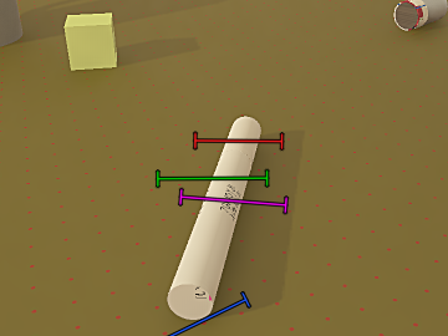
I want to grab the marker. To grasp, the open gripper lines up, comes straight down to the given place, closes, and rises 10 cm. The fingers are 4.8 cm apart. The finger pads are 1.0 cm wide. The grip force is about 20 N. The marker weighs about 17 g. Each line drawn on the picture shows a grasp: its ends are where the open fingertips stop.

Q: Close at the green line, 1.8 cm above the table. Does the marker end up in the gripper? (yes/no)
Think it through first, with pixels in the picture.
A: Open fingertips: (157, 178) and (267, 178)
Way in: clear.
Between the pads: nothing. They close 0.2 cm short of it.
Answer: no
